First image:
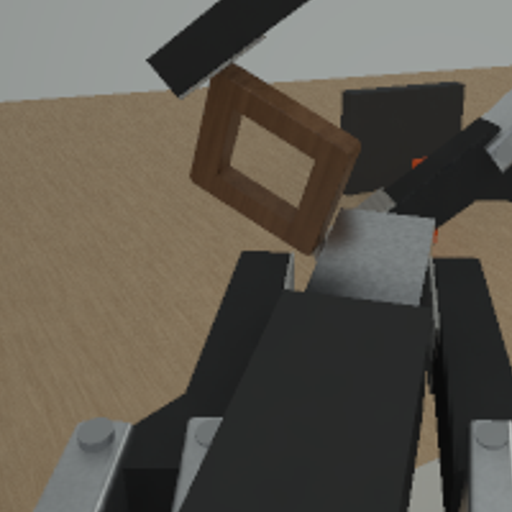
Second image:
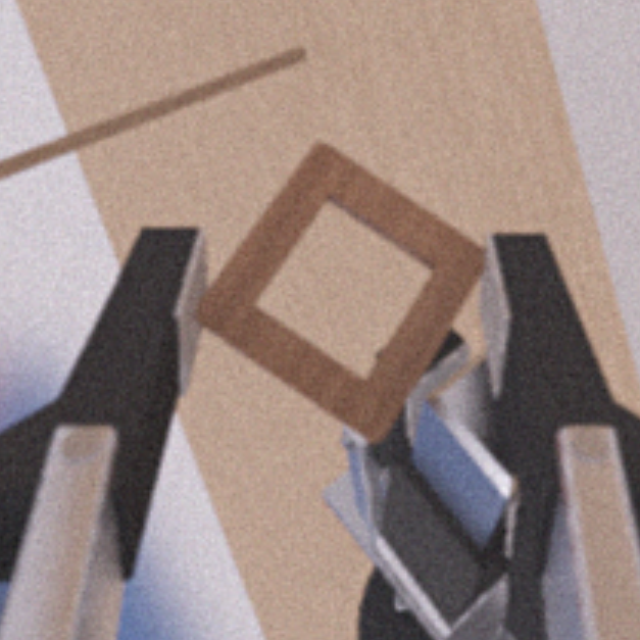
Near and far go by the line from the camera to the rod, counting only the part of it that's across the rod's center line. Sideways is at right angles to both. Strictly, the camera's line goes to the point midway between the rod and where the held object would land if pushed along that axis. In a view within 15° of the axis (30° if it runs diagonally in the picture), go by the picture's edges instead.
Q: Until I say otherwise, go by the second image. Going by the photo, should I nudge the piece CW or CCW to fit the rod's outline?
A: Nudge it 20° CW.
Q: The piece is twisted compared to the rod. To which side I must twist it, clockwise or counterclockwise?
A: Clockwise
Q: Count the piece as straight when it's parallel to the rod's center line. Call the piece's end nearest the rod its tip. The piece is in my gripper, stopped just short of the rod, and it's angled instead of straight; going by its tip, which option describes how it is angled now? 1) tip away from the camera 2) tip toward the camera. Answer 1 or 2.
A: 1
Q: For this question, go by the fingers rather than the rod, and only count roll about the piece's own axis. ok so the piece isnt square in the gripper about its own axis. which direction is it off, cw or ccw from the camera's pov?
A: cw
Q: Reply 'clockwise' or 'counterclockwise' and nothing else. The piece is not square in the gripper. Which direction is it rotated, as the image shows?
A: clockwise
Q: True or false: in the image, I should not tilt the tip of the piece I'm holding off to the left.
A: True
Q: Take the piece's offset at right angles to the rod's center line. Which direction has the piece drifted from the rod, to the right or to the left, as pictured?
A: It has drifted to the left.
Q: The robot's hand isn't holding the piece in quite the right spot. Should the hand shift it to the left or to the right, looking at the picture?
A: It should shift it to the right.
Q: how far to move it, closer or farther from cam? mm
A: closer, 9.5 mm
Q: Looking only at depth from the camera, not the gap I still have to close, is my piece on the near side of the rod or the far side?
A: It's on the far side.
